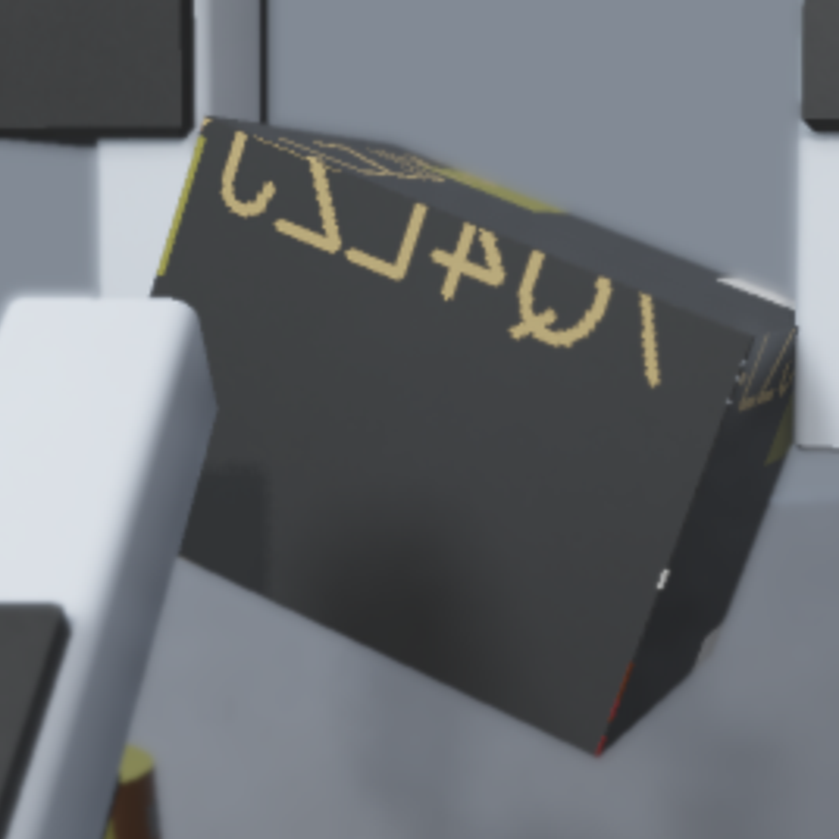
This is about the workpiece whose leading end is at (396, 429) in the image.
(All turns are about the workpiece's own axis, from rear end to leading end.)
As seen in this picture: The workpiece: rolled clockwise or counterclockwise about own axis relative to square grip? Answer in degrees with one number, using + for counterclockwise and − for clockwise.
-20
